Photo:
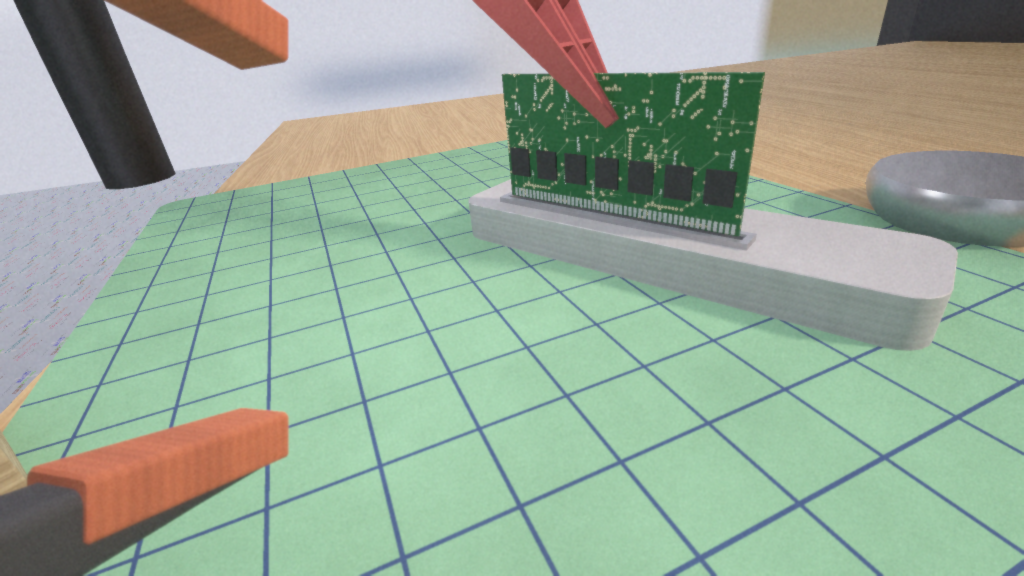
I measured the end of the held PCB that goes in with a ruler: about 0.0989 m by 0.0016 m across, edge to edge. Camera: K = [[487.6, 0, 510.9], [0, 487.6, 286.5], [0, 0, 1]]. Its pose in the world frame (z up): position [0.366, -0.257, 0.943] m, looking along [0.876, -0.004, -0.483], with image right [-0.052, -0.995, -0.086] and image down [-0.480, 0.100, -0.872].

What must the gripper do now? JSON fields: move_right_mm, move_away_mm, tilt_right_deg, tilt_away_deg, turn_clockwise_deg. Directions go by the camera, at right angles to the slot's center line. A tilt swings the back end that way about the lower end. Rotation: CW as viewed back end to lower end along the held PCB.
{"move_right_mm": 0.1, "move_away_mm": 0.0, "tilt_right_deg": 0, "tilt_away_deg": 0, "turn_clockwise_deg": 0}

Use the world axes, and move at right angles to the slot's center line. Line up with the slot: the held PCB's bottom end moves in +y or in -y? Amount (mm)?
0 mm

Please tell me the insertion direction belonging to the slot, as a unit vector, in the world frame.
[0.00, 0.00, -1.00]

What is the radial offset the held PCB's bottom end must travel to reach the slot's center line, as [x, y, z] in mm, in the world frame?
[0.0, 0.0, 0.0]

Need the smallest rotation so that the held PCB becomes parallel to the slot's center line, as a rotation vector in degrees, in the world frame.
[0, 0, 0]
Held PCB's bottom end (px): (609, 212)
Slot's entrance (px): (609, 212)
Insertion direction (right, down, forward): [0.09, 0.87, 0.48]
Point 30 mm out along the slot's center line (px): (610, 135)
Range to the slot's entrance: 19.9 cm
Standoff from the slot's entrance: 0 mm
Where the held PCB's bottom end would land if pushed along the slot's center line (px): (609, 212)
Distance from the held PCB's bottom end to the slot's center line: 0 mm
